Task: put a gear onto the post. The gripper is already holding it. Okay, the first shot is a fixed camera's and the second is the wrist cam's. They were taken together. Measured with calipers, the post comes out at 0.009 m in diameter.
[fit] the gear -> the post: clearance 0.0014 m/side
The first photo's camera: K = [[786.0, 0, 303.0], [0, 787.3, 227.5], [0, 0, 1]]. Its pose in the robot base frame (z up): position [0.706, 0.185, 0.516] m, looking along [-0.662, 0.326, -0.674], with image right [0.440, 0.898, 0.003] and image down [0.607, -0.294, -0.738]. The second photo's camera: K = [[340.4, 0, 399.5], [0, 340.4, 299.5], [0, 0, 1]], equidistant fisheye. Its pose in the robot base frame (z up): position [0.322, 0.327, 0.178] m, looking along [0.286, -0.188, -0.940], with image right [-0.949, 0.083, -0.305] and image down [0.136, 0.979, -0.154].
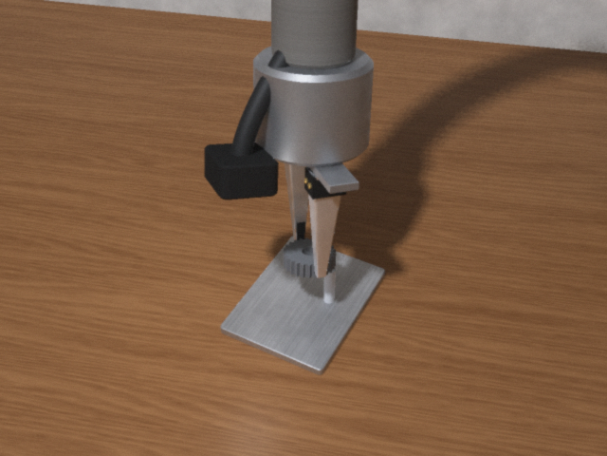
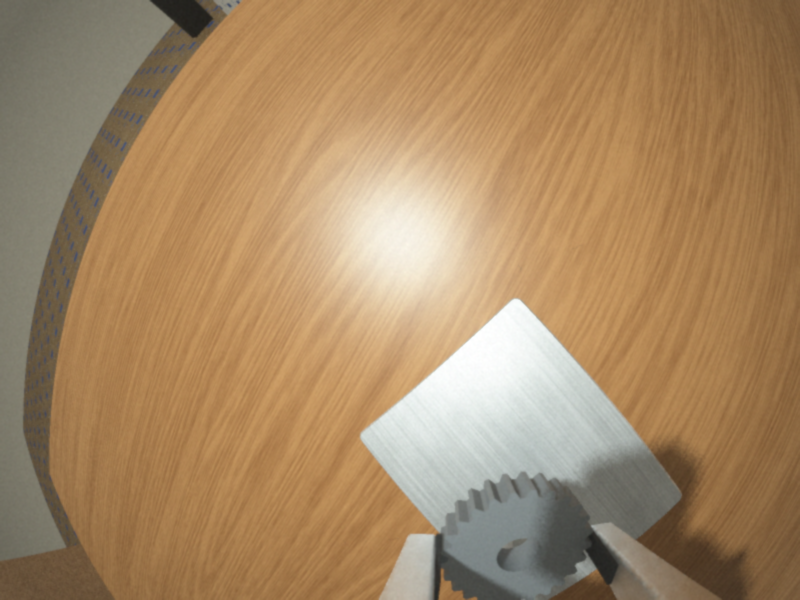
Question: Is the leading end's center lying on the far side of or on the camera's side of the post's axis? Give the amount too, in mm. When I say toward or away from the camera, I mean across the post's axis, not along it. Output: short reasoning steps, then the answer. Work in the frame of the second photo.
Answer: The second photo: leading end at (511, 532), post at (498, 560)
The first photo: leading end at (309, 263), post at (330, 269)
Let g be the gap along the axis, d the offset away from the second photo's camera, and s the offset to the right in the second photo
s ≈ 3.5 mm
In the second photo it looks -8.6 mm out along the axis: 0.56 g + 0.83 d - 0.02 s = -8.6
In the first photo it looks -16.2 mm across the axis (right is positive): 0.9 d - 0.44 s = -16.2
Solving: g = 8.9 mm, d = -16.3 mm
Final answer: Camera's side, 16.3 mm
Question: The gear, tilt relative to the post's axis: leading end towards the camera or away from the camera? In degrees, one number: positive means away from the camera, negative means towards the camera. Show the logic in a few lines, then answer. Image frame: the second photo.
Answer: Leading end at (511, 532)
10 mm back along its center line: (518, 552)
If it were straight, that would be at (511, 550)
The difference has a component of 2.8 px away from the camera
At about 3.01 px/mm, that's 2.8 / 3.01 = 0.9 mm
Its tail end leans asin(0.9 / 10) = 5° that way, so its leading end points towards the camera
Final answer: -5
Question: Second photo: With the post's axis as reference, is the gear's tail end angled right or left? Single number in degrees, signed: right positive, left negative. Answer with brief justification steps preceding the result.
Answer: Leading end at (511, 532)
10 mm back along its center line: (518, 552)
If it were straight, that would be at (511, 550)
The difference has a component of 7.4 px right
At about 3.84 px/mm, that's 7.4 / 3.84 = 1.9 mm
Its tail end leans asin(1.9 / 10) = 11° that way, so its leading end points left
Final answer: 11
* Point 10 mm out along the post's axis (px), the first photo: (330, 259)
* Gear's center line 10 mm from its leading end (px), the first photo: (309, 252)
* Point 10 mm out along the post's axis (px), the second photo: (496, 578)
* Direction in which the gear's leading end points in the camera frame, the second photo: [0.11, 0.07, 0.99]
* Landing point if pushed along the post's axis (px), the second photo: (512, 519)
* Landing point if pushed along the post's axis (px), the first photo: (309, 271)
